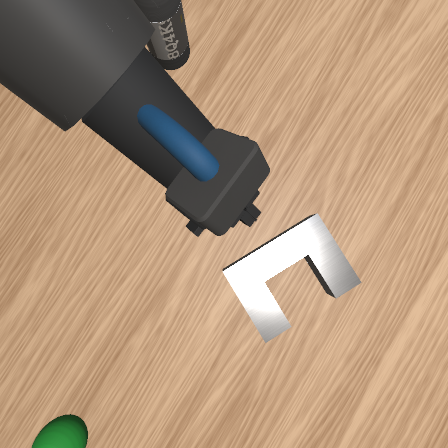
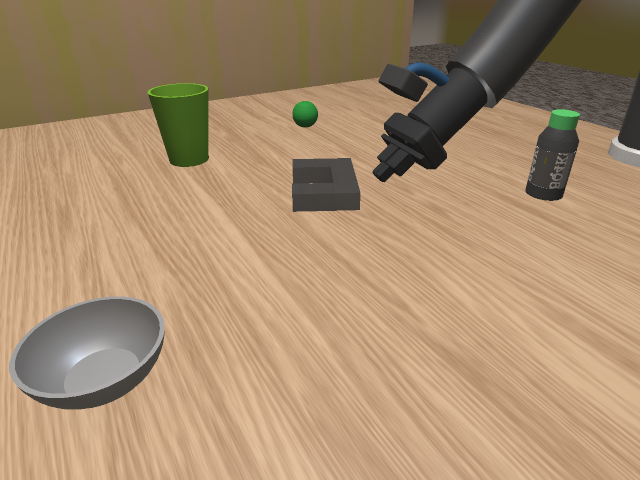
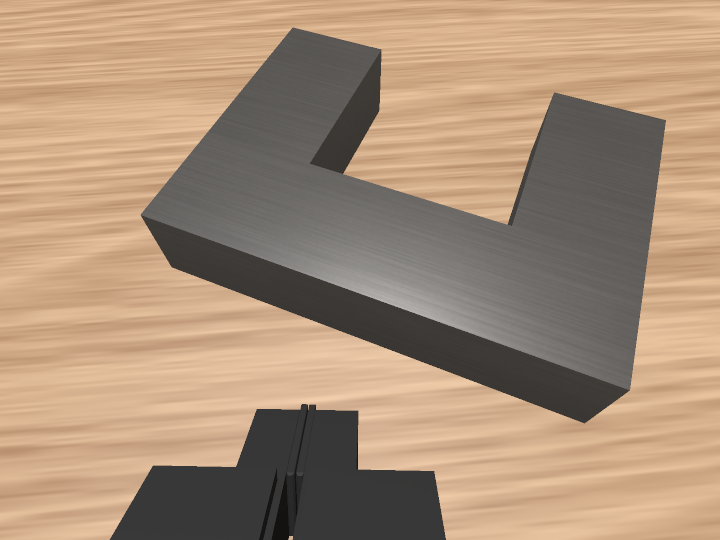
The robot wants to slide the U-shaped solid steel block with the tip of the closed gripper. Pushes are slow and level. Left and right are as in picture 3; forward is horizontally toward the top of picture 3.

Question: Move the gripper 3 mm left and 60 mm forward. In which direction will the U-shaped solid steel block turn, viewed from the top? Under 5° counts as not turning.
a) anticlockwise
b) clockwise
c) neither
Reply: b
